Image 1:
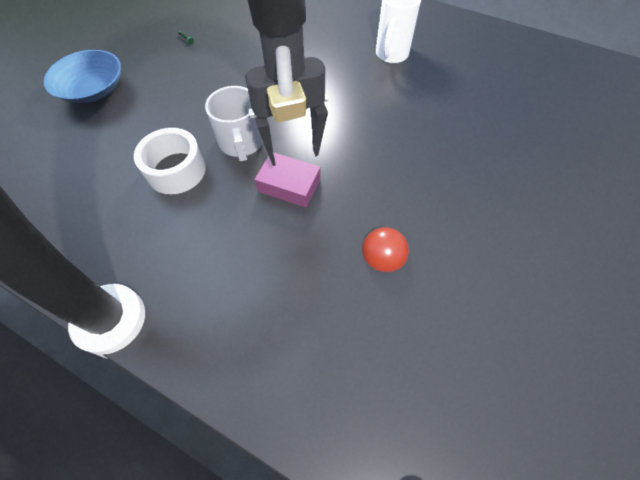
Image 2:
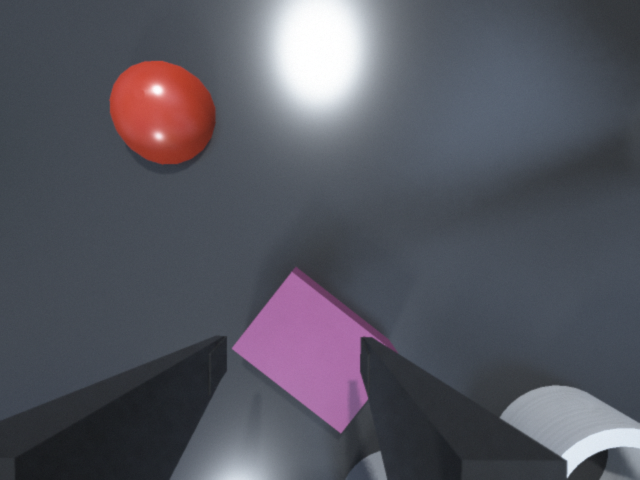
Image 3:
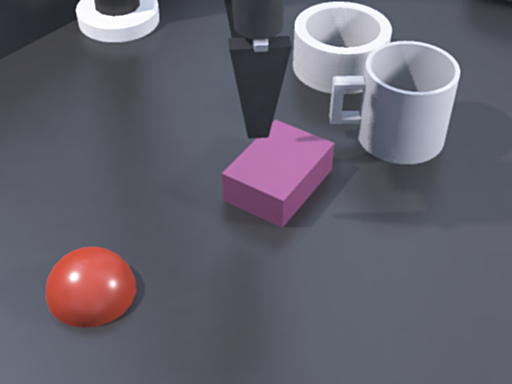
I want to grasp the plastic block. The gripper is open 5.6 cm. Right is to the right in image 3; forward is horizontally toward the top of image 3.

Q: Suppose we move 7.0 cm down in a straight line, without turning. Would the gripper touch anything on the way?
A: Yes
